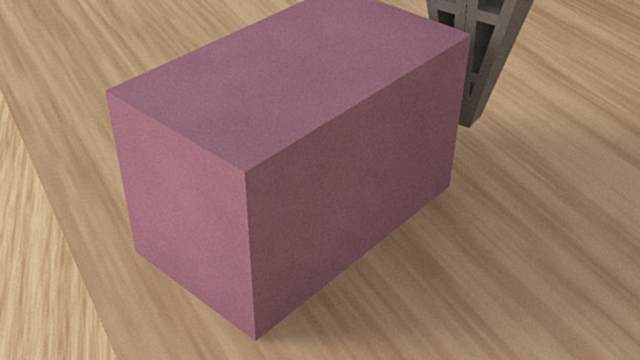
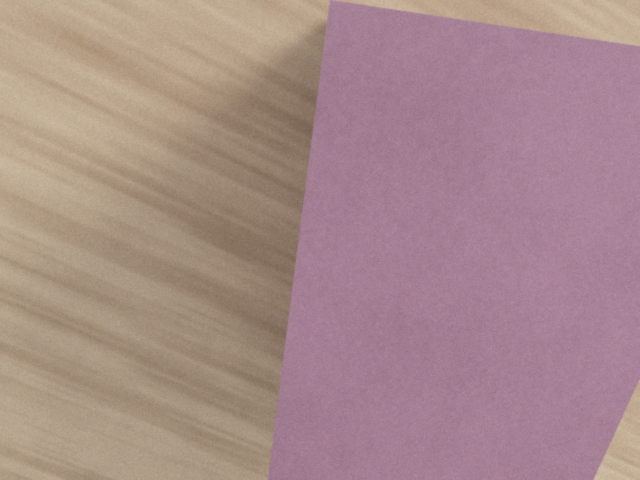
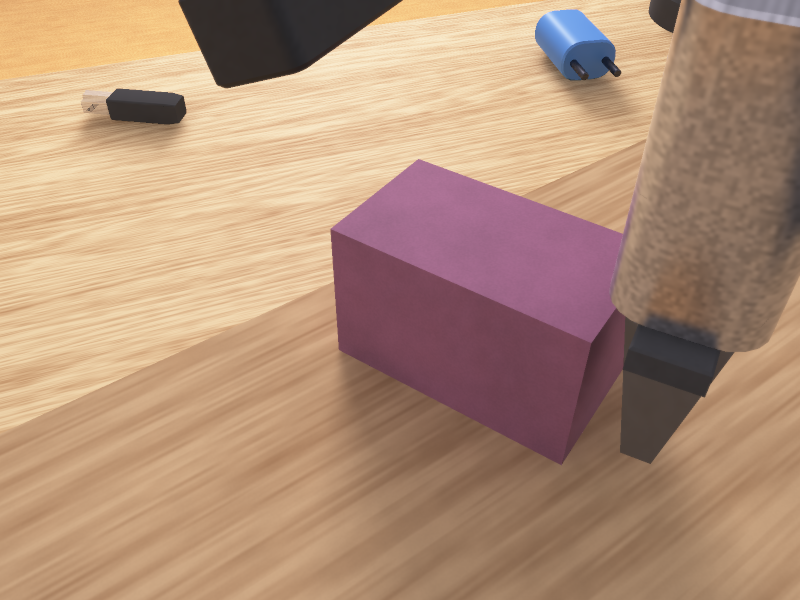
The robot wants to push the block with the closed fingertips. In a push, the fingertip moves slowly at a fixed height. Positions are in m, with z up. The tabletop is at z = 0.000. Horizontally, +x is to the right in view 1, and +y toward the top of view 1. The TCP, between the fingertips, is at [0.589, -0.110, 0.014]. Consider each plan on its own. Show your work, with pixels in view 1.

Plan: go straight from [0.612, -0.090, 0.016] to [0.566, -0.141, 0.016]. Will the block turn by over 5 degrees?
Center of mass: [300, 144]
Path: [518, 84] to [404, 167]
Looking along the push, its line passes 0.020 m left of the center of mass.
Pushing on the left turns it clockwise.
Answer: Yes

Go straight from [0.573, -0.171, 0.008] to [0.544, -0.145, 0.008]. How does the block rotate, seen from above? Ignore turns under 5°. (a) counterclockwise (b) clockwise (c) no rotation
Center of mass: [300, 144]
Path: [435, 253] to [330, 194]
Looking along the push, its line passes 0.007 m right of the center of mass.
Pushing on the right turns it counterclockwise.
Answer: a

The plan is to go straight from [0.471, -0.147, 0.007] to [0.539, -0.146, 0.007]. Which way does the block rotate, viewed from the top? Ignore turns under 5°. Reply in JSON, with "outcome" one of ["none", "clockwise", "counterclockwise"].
Center of mass: [300, 144]
Path: [91, 199] to [314, 199]
The line of the push goes through the center of mass.
The fingertip meets that side 42° from head-on, so it slides along it, and the force ends up right of the center of mass.
That turns it counterclockwise.
Answer: {"outcome": "counterclockwise"}

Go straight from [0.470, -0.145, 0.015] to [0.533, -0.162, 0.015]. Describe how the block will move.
Center of mass: [300, 144]
Path: [83, 176] to [294, 214]
Looking along the push, its line passes 0.016 m right of the center of mass.
Pushing on the right turns it counterclockwise.
Answer: It slides, and turns counterclockwise by about 40° (seen from above).
